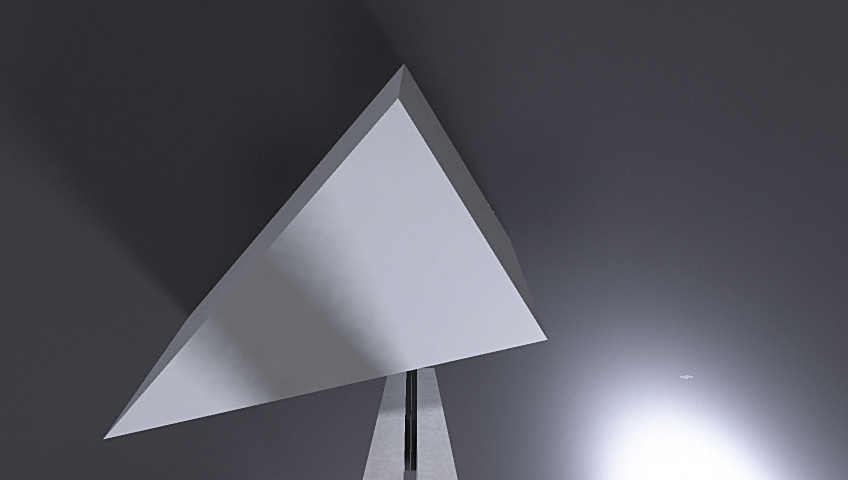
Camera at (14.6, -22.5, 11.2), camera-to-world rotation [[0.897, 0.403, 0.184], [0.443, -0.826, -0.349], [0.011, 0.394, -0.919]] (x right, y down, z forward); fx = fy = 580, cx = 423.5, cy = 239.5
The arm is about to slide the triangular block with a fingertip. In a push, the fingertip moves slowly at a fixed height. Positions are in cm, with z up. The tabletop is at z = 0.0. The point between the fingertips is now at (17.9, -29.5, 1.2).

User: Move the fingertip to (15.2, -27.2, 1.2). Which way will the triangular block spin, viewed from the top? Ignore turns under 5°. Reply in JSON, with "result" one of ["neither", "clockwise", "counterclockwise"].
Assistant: {"result": "clockwise"}
